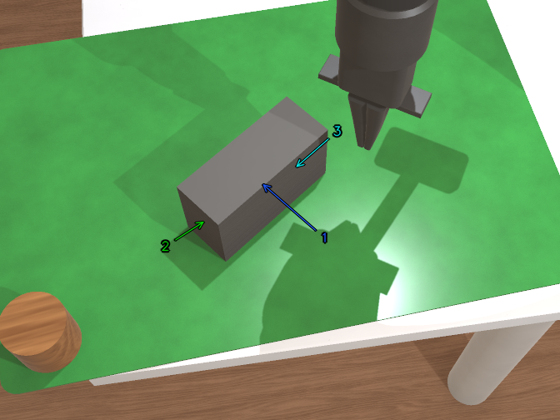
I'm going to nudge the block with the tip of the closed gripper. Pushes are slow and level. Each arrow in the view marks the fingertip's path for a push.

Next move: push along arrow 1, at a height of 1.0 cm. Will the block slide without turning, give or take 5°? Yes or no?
No
